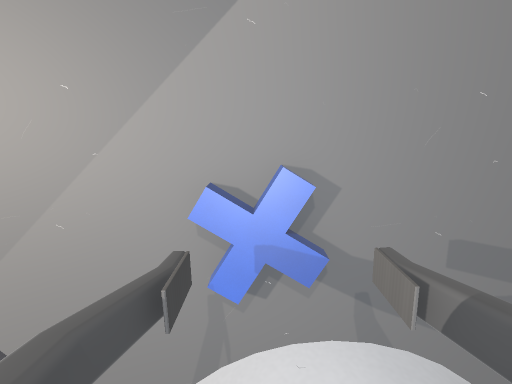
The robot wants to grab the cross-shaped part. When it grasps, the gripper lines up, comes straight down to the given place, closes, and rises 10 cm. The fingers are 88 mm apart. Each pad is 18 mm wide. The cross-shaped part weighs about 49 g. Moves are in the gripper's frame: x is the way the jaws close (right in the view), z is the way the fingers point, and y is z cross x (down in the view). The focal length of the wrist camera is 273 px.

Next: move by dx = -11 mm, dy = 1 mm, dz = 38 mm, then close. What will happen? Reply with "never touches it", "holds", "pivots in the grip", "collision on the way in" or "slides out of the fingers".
holds

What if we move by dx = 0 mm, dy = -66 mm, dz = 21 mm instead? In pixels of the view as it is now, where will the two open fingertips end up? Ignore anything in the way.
(192, 130) and (363, 126)

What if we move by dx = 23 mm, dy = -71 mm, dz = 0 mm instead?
(233, 114) and (437, 109)

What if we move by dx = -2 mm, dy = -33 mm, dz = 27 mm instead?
(195, 189) and (353, 186)
